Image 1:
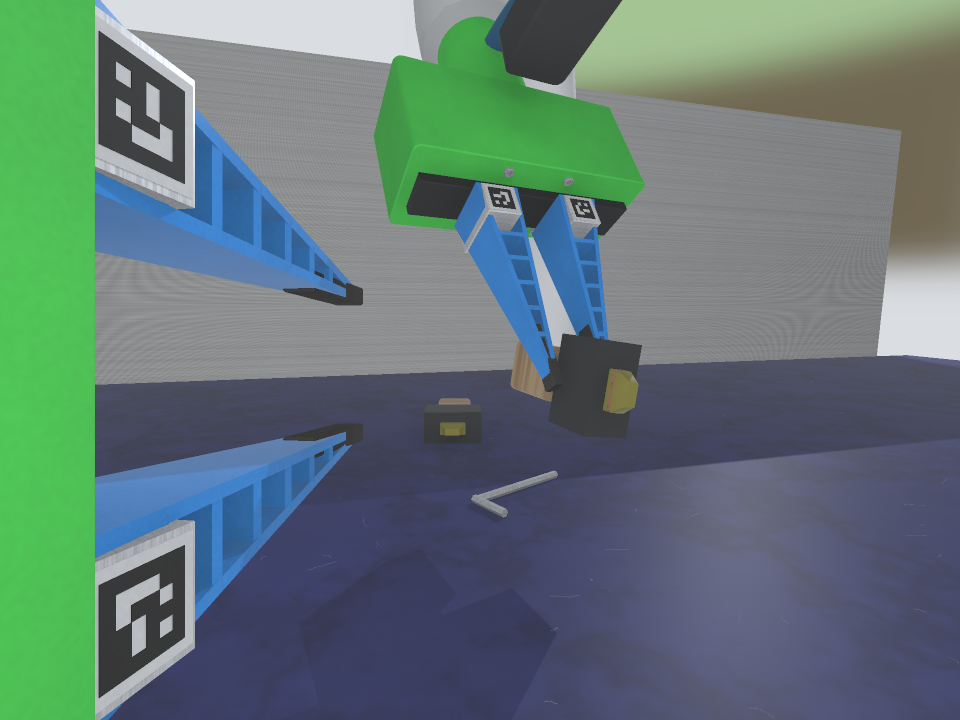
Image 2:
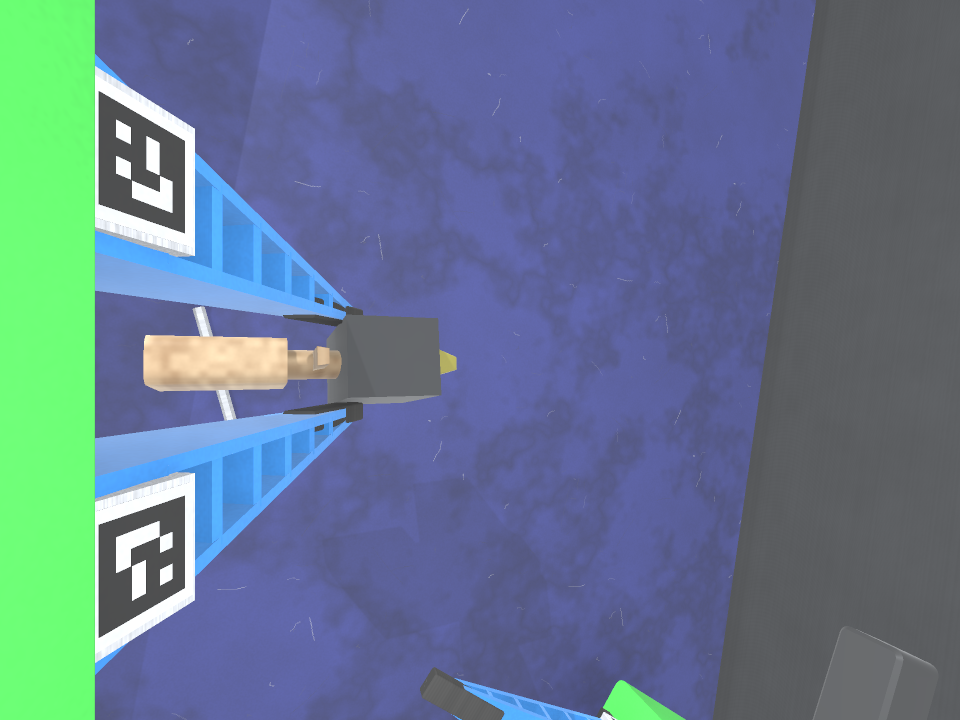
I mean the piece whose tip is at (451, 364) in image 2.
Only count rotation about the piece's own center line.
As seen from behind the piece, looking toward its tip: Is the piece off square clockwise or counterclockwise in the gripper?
Counterclockwise
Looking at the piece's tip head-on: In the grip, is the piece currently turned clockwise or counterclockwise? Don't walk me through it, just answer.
Clockwise
